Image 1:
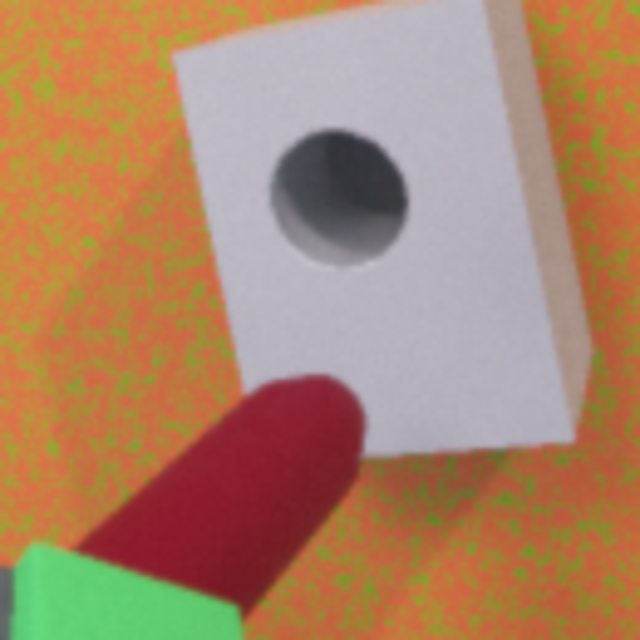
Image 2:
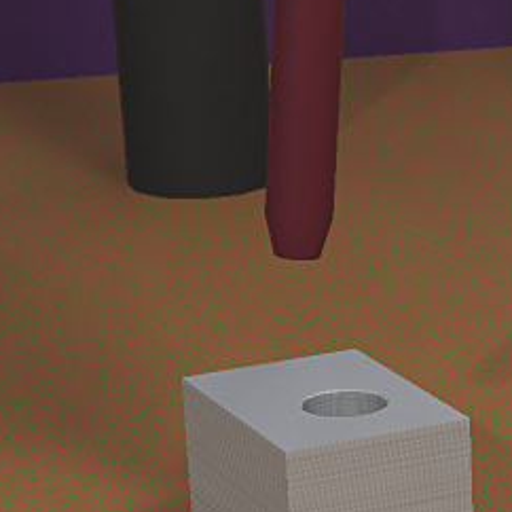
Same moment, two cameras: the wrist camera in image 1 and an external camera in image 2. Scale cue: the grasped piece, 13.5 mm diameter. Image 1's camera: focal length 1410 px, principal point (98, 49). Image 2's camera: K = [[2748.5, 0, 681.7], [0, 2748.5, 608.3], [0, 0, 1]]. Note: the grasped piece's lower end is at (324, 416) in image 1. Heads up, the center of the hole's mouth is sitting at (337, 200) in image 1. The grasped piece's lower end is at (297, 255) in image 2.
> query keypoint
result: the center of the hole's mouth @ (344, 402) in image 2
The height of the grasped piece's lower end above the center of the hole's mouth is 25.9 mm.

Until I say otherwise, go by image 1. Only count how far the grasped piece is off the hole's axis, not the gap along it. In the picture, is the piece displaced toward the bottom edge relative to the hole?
Yes
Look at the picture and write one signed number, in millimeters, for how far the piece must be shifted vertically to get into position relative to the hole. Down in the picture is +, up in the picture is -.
-17 mm
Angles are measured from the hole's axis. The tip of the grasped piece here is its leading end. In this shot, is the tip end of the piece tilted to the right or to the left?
It's tilted to the right.
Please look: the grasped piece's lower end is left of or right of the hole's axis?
Right
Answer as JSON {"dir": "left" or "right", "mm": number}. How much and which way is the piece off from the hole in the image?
{"dir": "right", "mm": 5}
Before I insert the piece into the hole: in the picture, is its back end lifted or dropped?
Dropped
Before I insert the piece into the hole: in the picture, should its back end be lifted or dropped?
Lifted
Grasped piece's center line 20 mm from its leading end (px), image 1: (249, 492)
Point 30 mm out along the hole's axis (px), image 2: (337, 255)
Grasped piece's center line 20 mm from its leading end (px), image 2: (302, 155)
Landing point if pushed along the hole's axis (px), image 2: (304, 379)
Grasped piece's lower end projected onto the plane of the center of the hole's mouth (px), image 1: (374, 342)
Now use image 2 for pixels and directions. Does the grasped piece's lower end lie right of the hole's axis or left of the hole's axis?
Left
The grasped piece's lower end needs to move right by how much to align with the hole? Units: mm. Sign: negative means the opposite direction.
8
